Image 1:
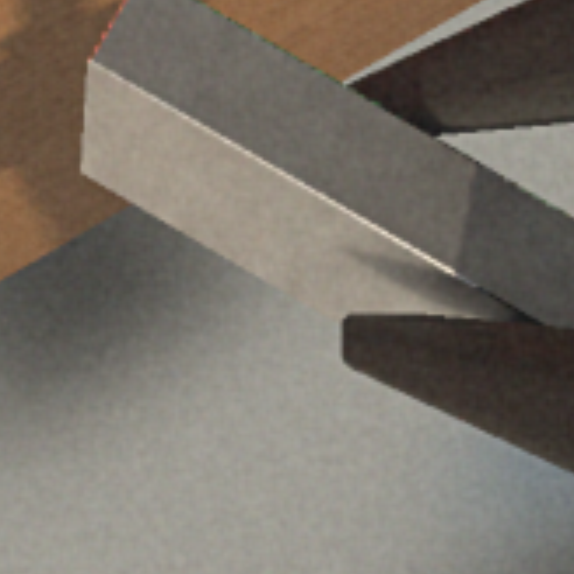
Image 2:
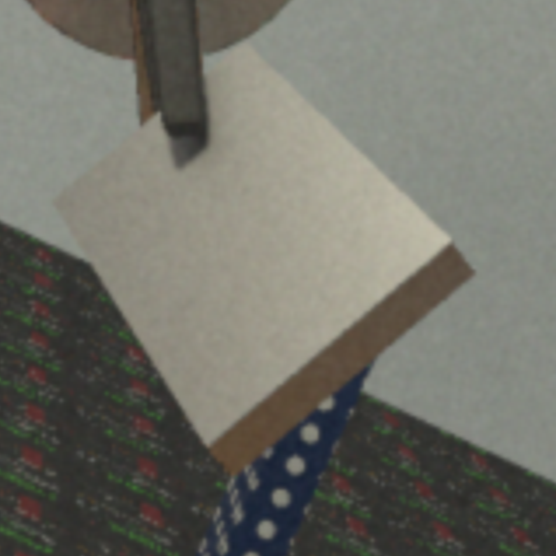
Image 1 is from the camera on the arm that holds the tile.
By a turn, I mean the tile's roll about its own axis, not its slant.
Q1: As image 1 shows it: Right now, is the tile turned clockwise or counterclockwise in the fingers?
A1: Clockwise
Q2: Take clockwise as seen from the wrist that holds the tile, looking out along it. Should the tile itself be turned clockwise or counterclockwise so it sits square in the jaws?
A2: Counterclockwise
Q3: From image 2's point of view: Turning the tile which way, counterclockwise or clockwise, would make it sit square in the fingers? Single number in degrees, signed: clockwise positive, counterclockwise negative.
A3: 31
